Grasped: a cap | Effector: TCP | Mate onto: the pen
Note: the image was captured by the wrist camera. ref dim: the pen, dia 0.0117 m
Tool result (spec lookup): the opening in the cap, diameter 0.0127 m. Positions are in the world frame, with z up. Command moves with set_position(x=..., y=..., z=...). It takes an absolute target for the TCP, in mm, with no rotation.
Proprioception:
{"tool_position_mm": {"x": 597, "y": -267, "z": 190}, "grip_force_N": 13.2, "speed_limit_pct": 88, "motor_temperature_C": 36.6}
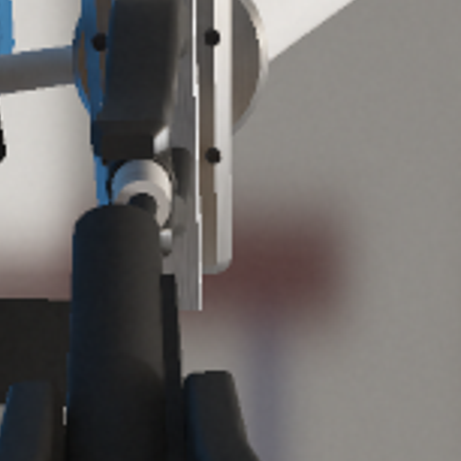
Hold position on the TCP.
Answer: set_position(x=597, y=-267, z=190)
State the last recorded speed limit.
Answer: 88%
